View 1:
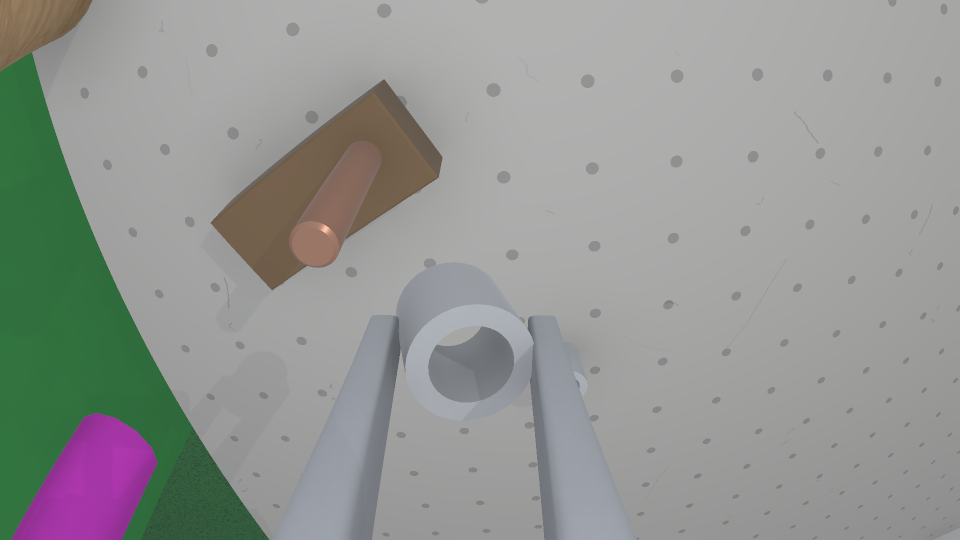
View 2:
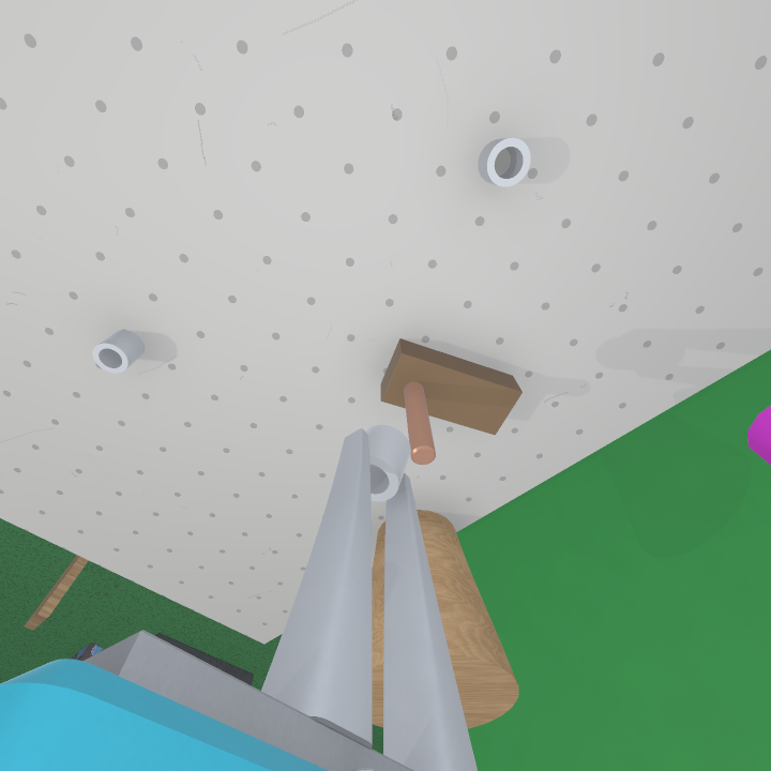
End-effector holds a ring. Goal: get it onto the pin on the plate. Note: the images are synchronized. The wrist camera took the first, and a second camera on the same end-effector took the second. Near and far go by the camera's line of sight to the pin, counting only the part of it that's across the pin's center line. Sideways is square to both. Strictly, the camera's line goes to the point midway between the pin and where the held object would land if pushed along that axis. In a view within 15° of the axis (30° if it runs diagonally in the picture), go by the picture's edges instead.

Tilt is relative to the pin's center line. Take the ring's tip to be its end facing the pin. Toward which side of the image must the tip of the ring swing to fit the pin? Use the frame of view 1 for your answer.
Right
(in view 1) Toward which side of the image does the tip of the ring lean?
Left
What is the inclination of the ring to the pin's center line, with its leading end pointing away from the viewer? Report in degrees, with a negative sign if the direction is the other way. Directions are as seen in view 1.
15
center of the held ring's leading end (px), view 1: (450, 313)
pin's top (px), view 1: (312, 247)
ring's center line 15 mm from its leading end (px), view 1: (464, 348)
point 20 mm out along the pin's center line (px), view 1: (288, 292)
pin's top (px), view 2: (423, 457)
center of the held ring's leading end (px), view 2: (386, 446)
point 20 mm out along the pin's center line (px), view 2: (427, 485)
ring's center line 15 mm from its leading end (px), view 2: (375, 468)
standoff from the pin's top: 26 mm
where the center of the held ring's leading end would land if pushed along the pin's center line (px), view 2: (385, 411)
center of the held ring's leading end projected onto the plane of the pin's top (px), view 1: (455, 250)
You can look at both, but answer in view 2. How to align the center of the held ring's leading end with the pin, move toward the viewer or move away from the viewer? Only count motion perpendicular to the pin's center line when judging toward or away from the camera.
away
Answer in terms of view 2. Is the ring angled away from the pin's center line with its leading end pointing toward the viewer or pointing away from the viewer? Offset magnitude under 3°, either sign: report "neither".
away
